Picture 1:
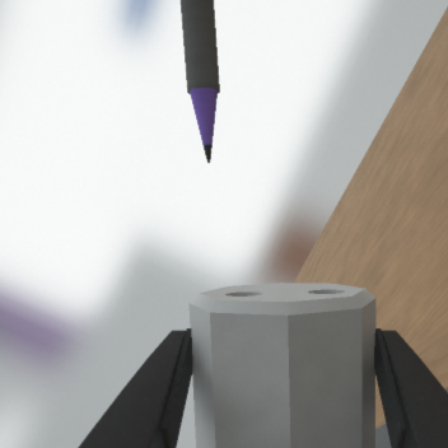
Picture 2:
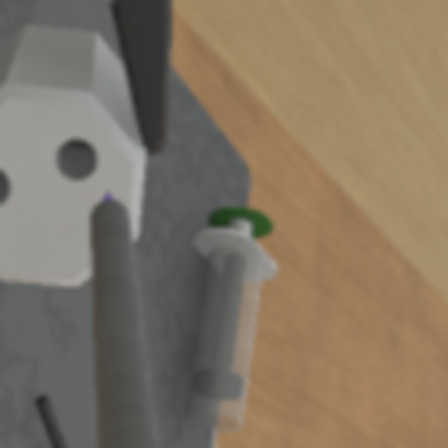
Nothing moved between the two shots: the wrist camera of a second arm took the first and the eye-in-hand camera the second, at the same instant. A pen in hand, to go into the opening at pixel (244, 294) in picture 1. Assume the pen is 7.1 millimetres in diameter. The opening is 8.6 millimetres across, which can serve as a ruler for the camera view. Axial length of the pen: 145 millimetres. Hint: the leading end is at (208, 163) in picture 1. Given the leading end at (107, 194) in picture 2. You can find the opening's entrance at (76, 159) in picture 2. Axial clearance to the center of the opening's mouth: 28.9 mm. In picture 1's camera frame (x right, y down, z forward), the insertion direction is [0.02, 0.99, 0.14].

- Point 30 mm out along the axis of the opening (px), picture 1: (239, 157)
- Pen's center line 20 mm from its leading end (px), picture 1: (201, 66)
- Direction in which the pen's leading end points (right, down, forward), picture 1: [0.05, 0.99, 0.13]
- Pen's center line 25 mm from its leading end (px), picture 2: (111, 238)
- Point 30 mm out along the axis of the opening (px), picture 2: (71, 204)
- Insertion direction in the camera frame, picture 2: [-0.03, -0.53, 0.85]
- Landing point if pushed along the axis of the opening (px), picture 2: (109, 151)
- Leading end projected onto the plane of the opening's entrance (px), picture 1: (214, 294)
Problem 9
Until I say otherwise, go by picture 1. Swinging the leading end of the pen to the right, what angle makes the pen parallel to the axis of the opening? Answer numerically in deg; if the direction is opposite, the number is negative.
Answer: -2
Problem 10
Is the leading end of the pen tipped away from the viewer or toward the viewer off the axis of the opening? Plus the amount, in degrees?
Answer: Toward, 1 degree
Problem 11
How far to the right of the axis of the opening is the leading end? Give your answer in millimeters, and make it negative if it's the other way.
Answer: -6.7
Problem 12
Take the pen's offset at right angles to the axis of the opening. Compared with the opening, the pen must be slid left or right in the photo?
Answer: Right
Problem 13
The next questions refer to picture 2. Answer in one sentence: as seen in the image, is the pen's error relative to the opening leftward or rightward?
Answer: Its error is rightward.
